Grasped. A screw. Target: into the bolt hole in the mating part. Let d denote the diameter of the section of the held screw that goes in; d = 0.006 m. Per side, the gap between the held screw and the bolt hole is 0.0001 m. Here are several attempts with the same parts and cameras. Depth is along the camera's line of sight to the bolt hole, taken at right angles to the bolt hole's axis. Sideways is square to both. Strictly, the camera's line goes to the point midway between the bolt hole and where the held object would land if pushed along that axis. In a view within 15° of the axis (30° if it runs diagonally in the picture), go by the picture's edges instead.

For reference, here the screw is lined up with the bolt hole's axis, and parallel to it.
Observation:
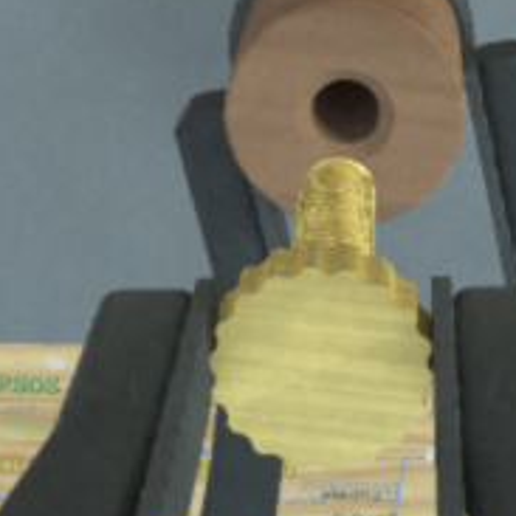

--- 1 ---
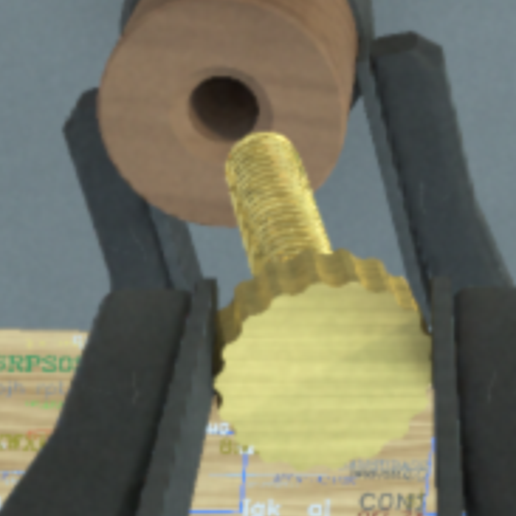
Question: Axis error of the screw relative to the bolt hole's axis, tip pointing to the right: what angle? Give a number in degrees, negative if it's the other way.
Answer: -15
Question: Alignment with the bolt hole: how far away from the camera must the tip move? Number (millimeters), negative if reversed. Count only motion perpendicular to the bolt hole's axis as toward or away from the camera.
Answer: 2
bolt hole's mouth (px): (221, 115)
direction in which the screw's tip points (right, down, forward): [-0.18, -0.40, 0.90]

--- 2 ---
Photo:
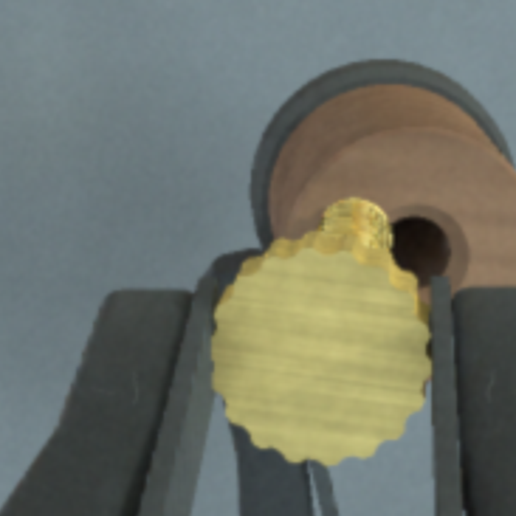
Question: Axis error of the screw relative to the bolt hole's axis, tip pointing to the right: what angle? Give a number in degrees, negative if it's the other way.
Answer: 10
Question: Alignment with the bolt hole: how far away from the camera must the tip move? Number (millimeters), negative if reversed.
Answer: 4
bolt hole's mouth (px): (415, 257)
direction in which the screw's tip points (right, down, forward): [0.09, -0.15, 0.98]
